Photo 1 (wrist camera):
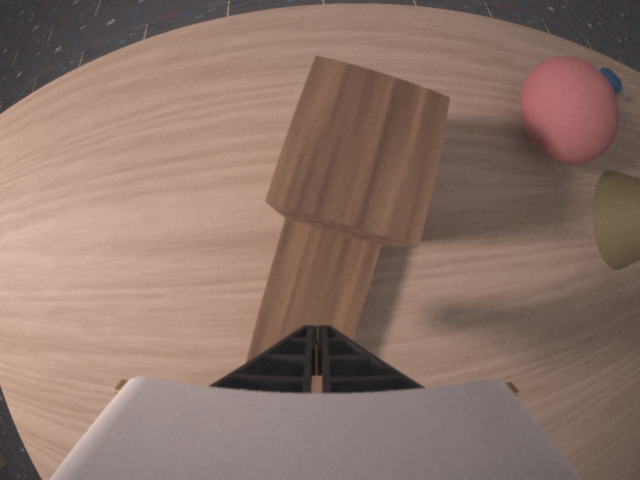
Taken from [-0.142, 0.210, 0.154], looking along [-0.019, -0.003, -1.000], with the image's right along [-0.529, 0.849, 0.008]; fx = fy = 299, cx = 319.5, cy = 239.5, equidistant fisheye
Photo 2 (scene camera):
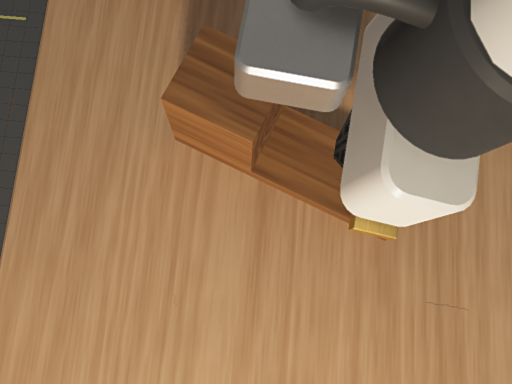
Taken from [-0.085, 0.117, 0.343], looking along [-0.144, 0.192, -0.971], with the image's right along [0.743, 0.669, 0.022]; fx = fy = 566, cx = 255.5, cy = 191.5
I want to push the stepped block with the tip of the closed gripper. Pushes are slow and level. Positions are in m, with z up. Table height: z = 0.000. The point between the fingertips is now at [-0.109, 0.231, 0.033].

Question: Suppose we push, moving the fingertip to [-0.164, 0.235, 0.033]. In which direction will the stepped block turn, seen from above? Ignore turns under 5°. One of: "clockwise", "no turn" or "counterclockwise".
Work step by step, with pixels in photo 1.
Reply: The push goes from [317, 338] to [395, 232].
In photo 1, it goes mostly up.
The center of mass is at [342, 206].
The push's line passes right of the center of mass.
Pushing up, right of the center of mass, turns it counterclockwise.
Answer: counterclockwise

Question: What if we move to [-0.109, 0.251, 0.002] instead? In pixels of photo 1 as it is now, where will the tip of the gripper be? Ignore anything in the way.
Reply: [350, 339]

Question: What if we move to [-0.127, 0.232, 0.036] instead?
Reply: [343, 306]
